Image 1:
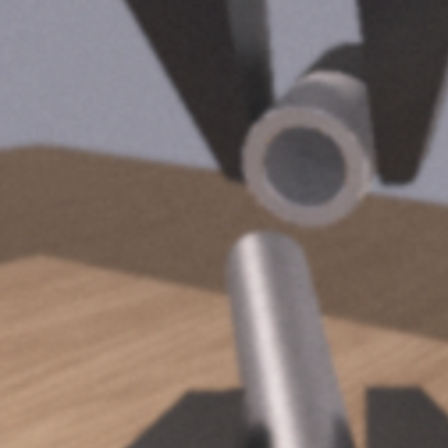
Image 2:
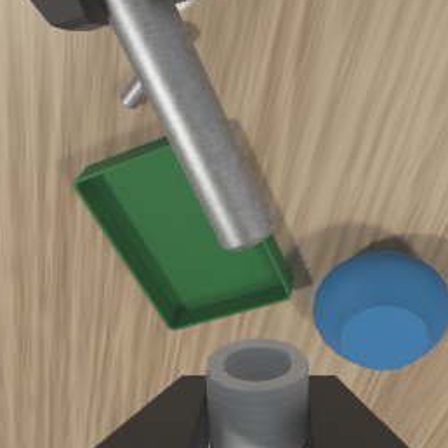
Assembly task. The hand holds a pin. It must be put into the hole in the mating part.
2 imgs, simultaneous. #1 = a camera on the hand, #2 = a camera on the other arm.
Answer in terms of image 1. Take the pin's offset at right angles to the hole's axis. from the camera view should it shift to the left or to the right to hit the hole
to the left
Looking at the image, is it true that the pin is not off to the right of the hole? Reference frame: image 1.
No
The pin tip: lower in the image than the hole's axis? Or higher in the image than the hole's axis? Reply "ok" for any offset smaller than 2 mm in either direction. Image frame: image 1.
lower
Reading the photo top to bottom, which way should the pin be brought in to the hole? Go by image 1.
Toward the top
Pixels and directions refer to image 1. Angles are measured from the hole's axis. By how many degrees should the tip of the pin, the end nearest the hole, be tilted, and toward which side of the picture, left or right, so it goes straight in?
23.5° to the right
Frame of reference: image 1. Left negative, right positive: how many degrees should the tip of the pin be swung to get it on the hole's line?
23.5°
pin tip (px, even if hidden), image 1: [265, 264]
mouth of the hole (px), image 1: [303, 168]
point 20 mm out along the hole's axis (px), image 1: [265, 219]
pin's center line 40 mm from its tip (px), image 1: [294, 415]
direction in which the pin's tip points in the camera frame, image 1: [-0.15, -0.36, 0.92]
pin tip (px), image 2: [251, 240]
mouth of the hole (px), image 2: [257, 361]
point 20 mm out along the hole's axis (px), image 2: [255, 272]
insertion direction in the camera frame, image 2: [0.00, 0.93, 0.36]
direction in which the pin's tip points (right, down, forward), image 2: [0.40, 0.86, 0.33]
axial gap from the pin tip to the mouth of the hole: 25 mm
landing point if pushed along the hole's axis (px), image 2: [253, 349]
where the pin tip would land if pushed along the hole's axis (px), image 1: [313, 196]
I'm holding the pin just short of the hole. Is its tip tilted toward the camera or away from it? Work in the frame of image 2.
Toward the camera.
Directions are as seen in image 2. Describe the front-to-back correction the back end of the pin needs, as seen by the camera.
Leaning toward the camera
